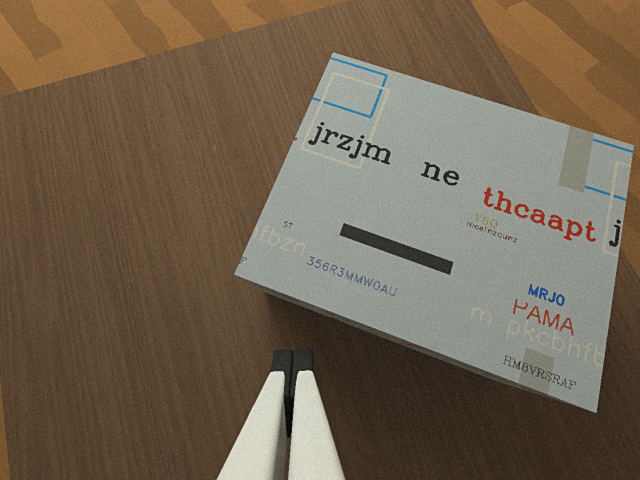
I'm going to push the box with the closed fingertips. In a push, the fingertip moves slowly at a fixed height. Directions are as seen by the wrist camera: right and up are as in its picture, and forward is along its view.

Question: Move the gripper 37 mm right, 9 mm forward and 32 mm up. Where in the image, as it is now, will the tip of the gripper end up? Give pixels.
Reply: (382, 283)

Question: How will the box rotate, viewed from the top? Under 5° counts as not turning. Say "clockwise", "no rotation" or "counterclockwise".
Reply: no rotation
